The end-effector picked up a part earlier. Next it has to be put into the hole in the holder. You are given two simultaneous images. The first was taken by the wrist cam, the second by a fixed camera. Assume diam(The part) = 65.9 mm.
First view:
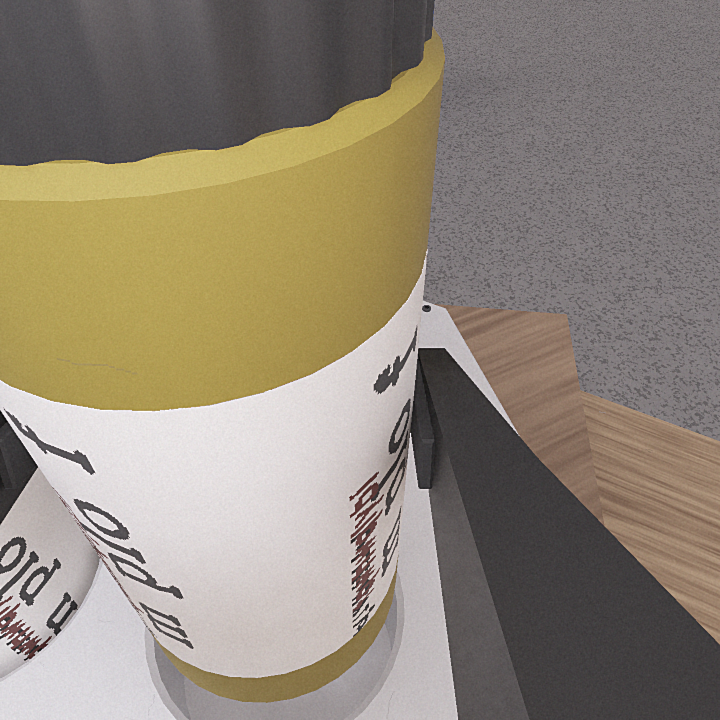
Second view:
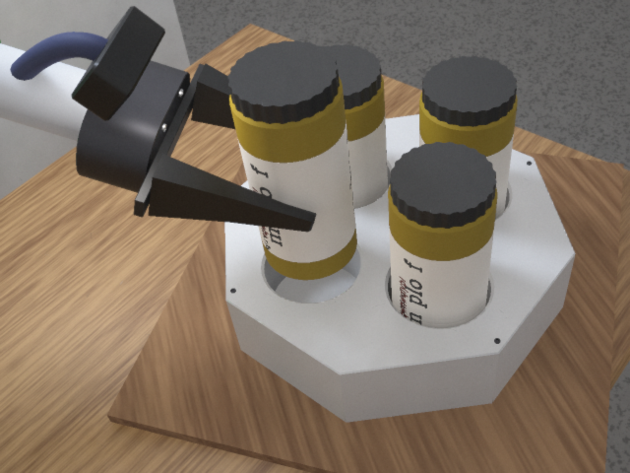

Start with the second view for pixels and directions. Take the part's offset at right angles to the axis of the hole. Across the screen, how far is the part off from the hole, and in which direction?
1 mm to the right
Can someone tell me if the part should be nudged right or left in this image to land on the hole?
It should be nudged left.
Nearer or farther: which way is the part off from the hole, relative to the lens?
Nearer
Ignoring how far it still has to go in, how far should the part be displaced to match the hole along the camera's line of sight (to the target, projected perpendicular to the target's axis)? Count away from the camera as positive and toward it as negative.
+2 mm
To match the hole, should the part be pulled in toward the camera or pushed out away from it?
Pushed out
